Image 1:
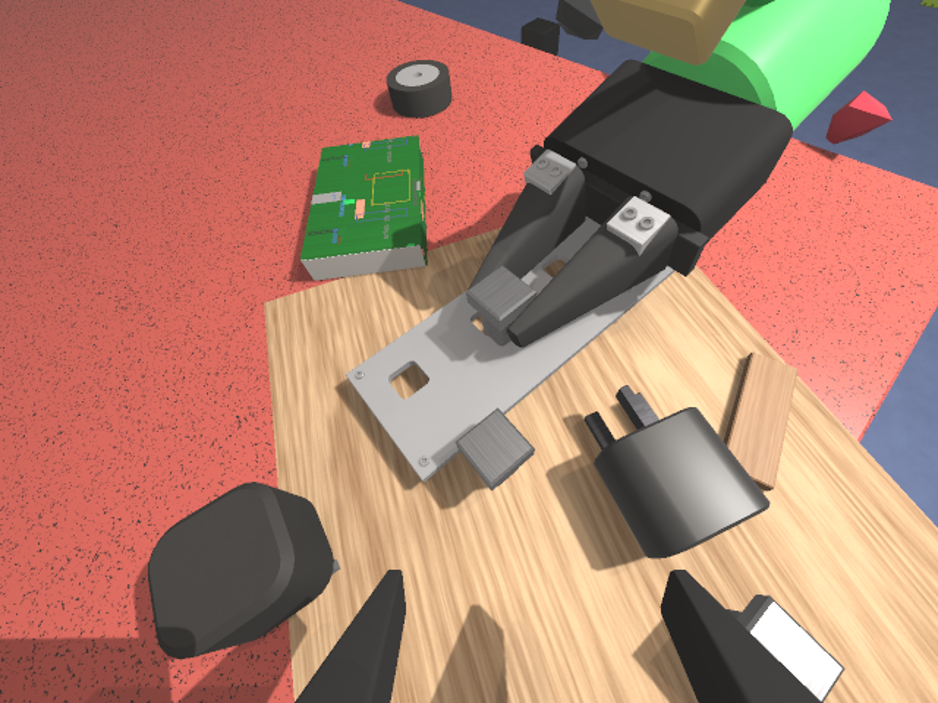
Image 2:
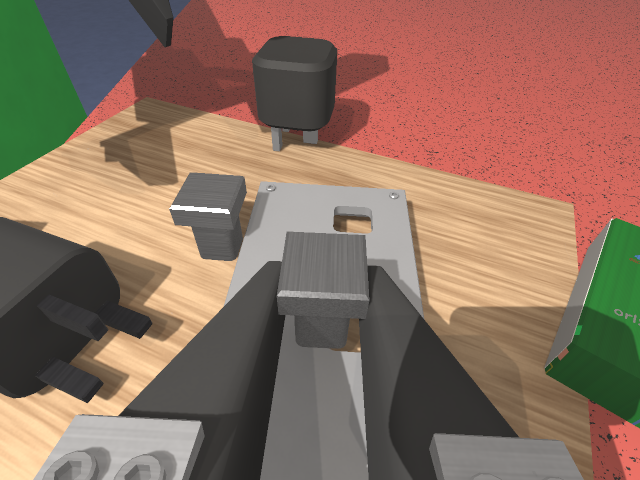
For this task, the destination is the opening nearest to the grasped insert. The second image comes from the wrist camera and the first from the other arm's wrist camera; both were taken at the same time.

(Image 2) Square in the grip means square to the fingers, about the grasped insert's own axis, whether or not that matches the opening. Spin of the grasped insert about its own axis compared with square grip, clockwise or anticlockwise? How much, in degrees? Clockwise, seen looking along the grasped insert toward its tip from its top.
0.0 degrees
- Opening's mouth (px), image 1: [489, 319]
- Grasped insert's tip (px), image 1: [502, 329]
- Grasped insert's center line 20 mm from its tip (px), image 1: [501, 304]
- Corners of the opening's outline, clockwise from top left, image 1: [468, 318], [491, 301], [511, 320], [488, 338]
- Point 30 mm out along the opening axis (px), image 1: [486, 280]
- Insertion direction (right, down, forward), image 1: [0.08, 0.51, 0.86]
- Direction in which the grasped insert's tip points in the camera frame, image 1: [0.08, 0.50, 0.86]
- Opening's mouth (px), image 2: [352, 328]
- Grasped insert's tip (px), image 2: [321, 325]
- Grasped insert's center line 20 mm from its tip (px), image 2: [323, 285]
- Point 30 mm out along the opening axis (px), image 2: [362, 266]
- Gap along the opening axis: 1.3 mm
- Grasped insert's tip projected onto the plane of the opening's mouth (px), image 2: [321, 327]
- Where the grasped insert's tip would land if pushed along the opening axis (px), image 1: [502, 330]
